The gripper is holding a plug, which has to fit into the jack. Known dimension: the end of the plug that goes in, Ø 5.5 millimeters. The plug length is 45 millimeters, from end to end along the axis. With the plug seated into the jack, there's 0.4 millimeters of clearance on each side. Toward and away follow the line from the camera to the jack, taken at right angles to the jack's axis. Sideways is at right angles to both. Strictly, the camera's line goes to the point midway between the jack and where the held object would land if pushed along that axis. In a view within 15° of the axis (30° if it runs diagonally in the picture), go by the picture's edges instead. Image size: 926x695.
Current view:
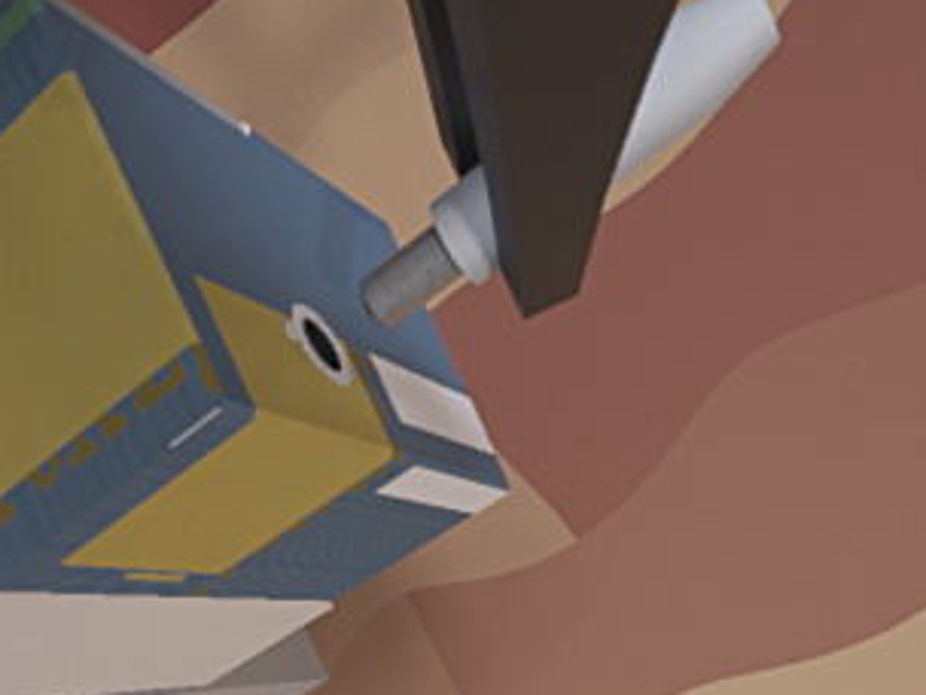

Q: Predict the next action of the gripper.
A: It's lined up and straight, so guide it straight in.
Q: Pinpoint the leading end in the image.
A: [371, 308]
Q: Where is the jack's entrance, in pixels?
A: [322, 345]
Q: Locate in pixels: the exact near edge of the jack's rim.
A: [313, 351]
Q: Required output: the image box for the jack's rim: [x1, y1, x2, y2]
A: [301, 318, 341, 372]
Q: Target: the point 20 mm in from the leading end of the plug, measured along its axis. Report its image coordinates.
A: [530, 187]
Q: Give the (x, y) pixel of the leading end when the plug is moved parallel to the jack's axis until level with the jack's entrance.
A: [322, 345]
